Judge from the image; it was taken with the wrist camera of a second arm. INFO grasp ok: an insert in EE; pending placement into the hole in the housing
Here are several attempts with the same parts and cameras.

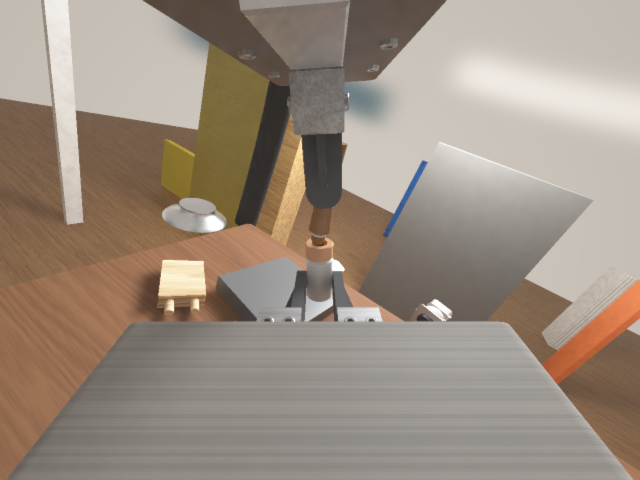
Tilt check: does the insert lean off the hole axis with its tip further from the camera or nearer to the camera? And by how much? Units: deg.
Further, 3°
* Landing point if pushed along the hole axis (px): (317, 244)
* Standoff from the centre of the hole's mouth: 1.6 mm

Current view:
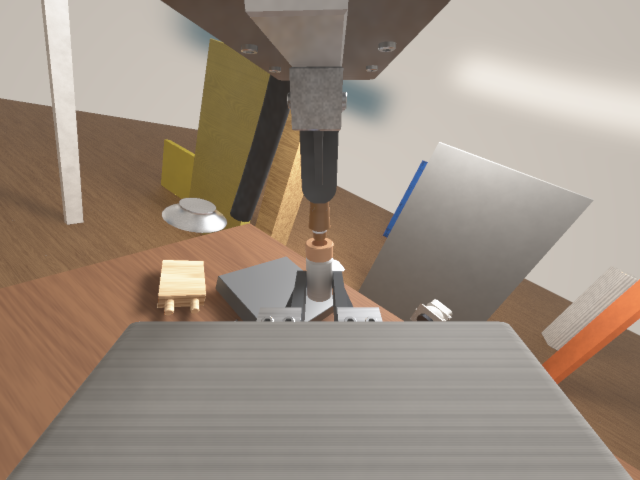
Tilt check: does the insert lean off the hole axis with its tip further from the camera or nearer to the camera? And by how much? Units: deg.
0°
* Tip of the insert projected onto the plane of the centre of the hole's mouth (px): (319, 242)
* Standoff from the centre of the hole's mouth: 2.4 mm
